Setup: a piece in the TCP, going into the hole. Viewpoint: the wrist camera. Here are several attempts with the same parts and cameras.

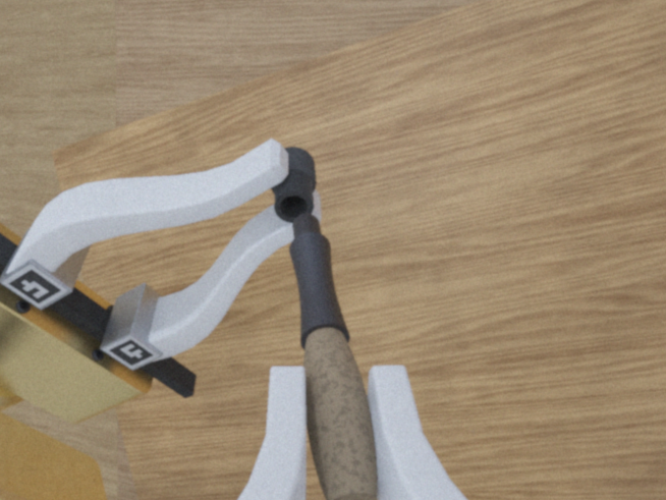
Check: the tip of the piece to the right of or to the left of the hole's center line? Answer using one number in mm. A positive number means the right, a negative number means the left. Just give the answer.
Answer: 3.2
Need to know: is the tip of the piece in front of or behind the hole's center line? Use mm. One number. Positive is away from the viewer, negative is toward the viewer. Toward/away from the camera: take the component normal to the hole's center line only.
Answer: -6.8
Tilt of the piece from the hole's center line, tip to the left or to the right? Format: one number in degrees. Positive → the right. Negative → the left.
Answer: -4
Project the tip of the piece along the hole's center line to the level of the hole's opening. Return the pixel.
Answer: [303, 188]

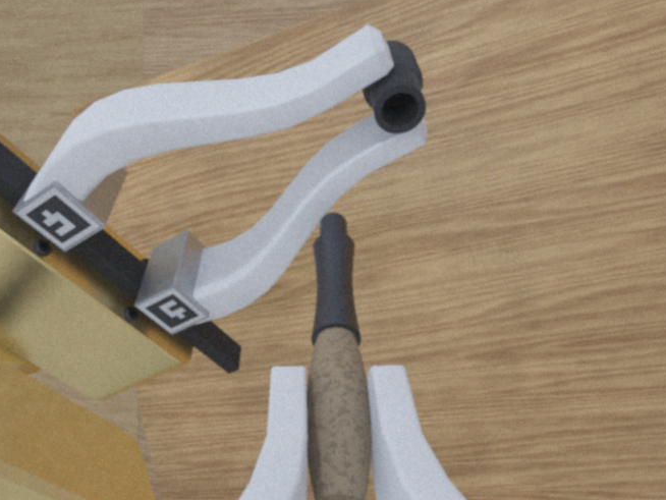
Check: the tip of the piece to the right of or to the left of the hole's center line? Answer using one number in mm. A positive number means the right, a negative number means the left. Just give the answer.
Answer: -20.6
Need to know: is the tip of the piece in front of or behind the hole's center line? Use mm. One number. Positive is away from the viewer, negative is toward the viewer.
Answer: 27.7
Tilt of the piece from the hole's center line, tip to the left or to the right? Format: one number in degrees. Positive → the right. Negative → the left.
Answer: 2
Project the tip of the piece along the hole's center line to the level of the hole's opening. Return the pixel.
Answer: [333, 220]

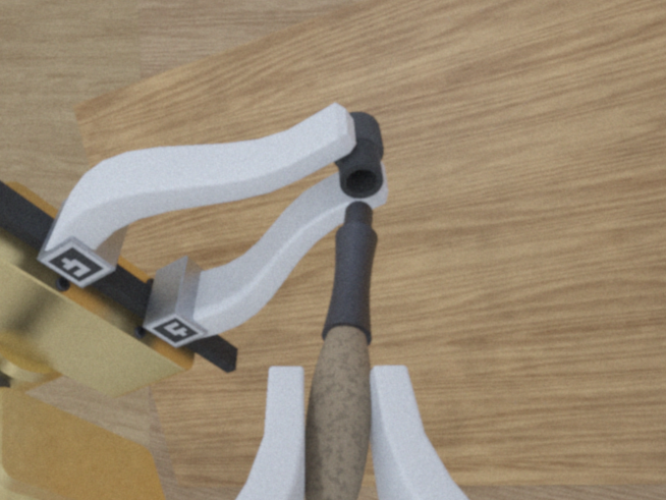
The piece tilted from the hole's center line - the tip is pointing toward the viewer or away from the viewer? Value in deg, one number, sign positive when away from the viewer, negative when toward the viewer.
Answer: 2
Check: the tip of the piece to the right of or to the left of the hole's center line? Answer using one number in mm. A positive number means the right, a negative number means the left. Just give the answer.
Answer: -1.5
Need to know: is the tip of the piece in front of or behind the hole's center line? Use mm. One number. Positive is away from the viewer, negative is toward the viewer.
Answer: 2.1
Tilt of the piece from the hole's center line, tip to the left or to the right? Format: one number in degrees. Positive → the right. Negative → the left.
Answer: 8
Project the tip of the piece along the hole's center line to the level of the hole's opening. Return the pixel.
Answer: [356, 188]

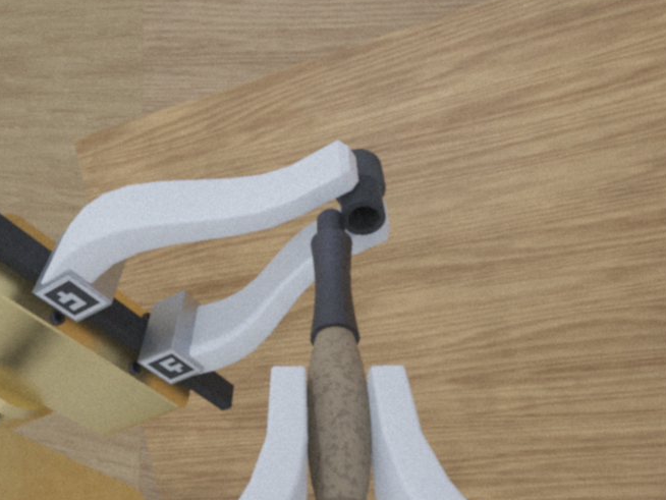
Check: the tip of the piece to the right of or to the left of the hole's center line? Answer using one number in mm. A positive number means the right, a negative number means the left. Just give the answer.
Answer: -8.8
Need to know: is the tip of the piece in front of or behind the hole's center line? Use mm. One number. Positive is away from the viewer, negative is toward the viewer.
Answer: -1.8
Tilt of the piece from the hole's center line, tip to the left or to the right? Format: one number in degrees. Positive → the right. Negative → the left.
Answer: 1
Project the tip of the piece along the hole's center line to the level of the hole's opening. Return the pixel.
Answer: [330, 217]
